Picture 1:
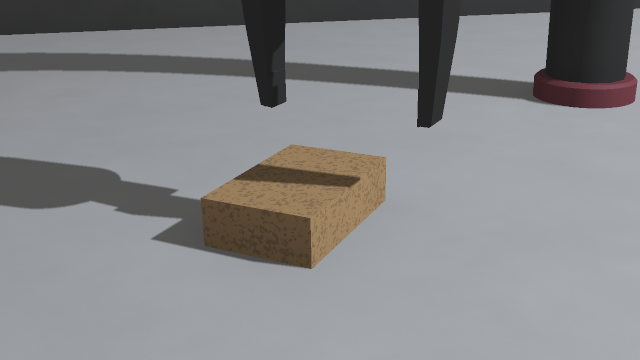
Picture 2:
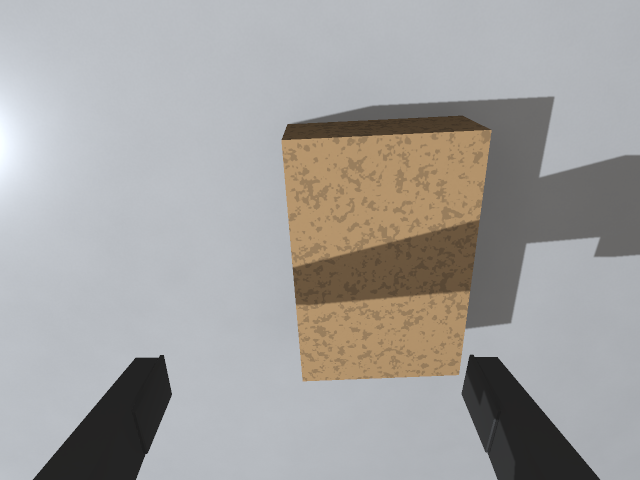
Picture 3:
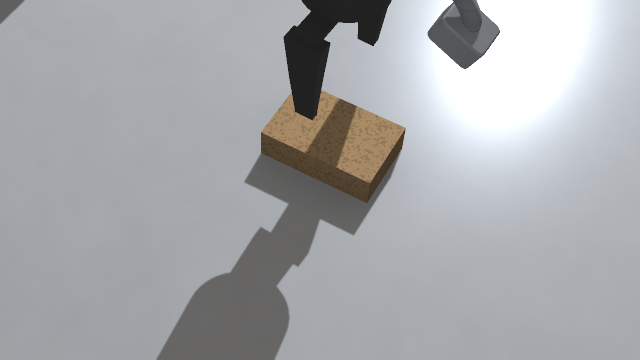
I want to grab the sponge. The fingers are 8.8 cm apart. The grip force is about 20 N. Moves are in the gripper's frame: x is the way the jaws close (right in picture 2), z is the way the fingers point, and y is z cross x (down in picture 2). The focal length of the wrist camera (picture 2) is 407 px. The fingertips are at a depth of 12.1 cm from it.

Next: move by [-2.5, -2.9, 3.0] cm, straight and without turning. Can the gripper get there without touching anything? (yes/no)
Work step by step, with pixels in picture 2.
Path of the gripper's tip: [317, 374] to [240, 242]
Height above the table: 6.4 cm to 3.4 cm
Nothing is in the way.
Answer: yes

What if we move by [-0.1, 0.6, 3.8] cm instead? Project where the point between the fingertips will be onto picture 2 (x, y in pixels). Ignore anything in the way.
[315, 314]

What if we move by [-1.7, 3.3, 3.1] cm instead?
[273, 380]

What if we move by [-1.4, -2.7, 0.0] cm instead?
[262, 296]
